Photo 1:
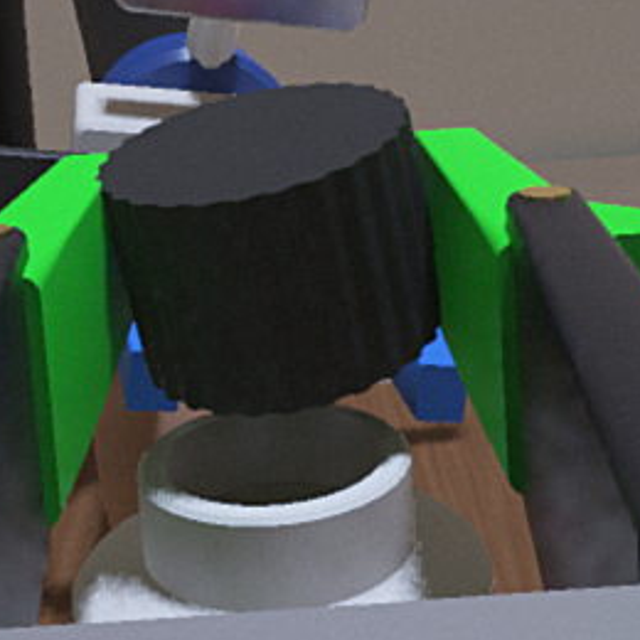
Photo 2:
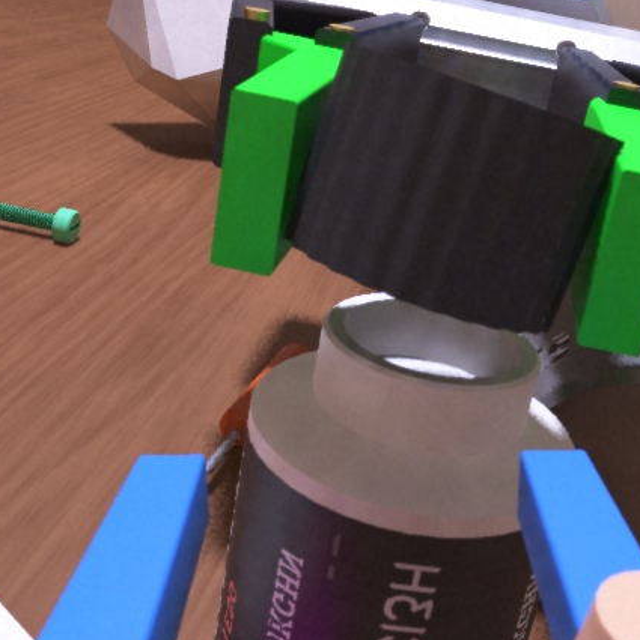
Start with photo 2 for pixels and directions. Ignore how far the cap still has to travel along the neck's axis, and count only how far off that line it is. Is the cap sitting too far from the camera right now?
No

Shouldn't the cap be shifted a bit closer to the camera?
No

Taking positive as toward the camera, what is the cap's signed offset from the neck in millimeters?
+9 mm

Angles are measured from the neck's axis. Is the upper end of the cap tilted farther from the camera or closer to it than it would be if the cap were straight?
farther

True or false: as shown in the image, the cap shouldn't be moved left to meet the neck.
True

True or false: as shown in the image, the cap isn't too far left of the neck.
False

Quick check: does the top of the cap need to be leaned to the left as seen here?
Yes.

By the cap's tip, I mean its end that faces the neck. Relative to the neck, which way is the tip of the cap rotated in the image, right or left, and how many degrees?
Left, 8 degrees

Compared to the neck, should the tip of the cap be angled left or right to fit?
Right.
